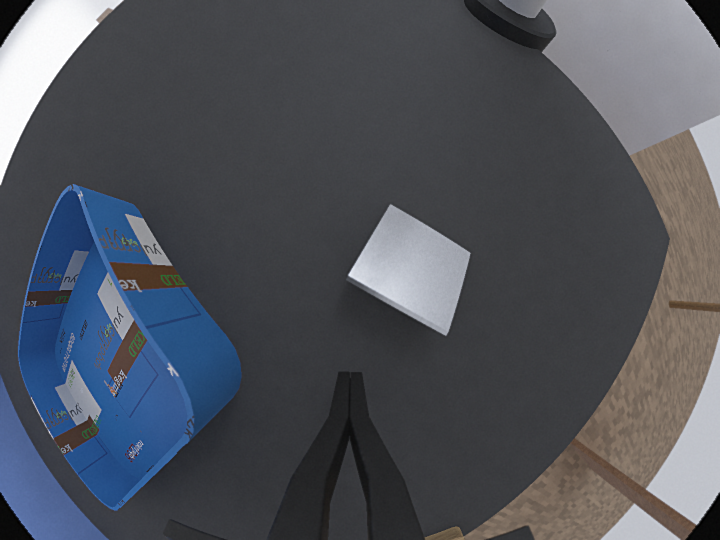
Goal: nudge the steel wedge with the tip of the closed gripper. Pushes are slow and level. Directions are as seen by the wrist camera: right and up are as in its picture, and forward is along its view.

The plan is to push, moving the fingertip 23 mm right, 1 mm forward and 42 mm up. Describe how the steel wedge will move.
It slides along with almost no turn.
